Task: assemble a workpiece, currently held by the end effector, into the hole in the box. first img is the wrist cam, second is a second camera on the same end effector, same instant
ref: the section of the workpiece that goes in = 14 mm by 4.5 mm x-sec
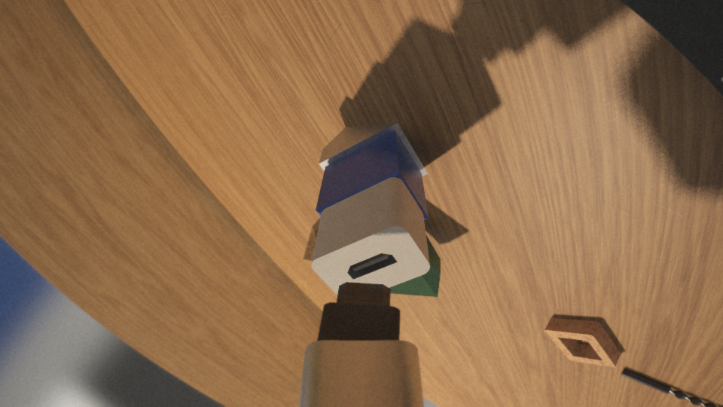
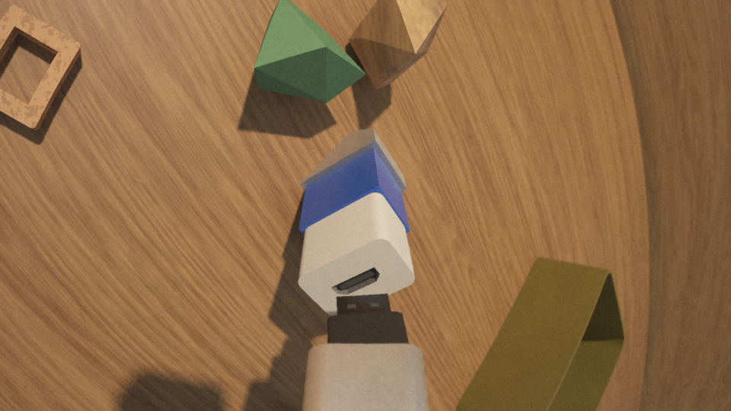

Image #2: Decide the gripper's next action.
Swing the workpiece's back end 3 degrees left, pivoting on its tip. Twist it 31 degrees counterclockwise, as seen from its back end. Shift the workpiece 1 mm left and 1 mm farther from the camera. Then push it straight in.
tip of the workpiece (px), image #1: [364, 287]
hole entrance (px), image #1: [370, 265]
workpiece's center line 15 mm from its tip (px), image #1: [359, 333]
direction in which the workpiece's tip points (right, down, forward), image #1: [0.09, -0.61, 0.79]
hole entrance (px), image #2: [356, 283]
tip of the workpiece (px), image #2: [362, 300]
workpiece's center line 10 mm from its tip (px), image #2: [365, 327]
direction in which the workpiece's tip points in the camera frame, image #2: [-0.09, -0.52, 0.85]
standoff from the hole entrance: 8 mm
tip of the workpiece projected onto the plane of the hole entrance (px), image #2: [361, 280]
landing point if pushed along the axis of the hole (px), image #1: [365, 267]
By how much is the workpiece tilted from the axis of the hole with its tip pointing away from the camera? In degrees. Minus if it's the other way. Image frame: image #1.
-2
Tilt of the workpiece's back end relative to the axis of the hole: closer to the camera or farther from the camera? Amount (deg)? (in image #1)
farther, 2 degrees
